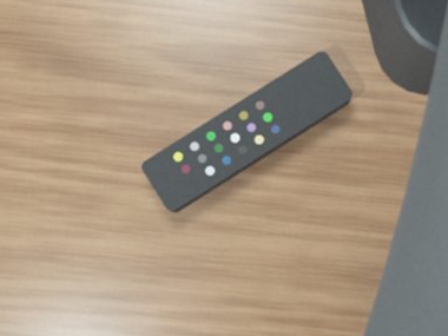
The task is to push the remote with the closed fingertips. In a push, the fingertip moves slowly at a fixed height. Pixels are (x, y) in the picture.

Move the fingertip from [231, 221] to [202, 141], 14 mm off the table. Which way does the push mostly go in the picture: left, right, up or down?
up

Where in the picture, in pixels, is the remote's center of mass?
[247, 132]

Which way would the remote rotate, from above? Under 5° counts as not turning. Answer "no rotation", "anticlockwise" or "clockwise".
clockwise
